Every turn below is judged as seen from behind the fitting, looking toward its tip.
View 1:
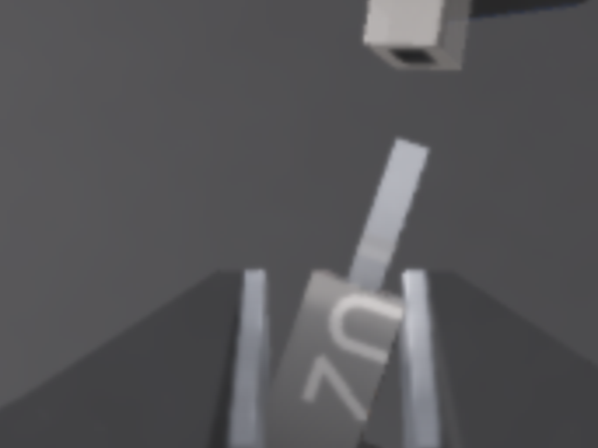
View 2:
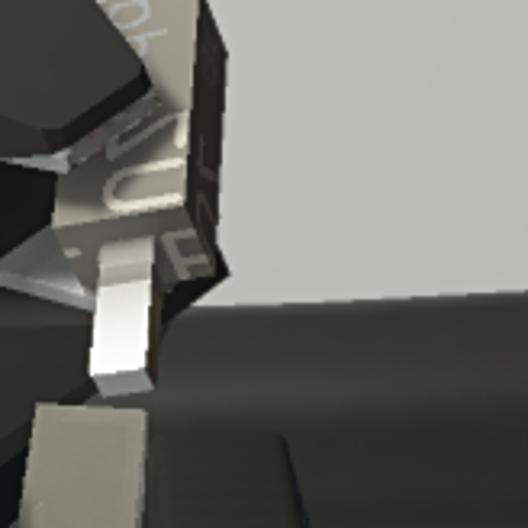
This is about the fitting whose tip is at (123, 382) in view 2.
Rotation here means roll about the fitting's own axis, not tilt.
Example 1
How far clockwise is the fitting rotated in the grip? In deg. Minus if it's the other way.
-6

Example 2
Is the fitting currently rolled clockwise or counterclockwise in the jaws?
Counterclockwise
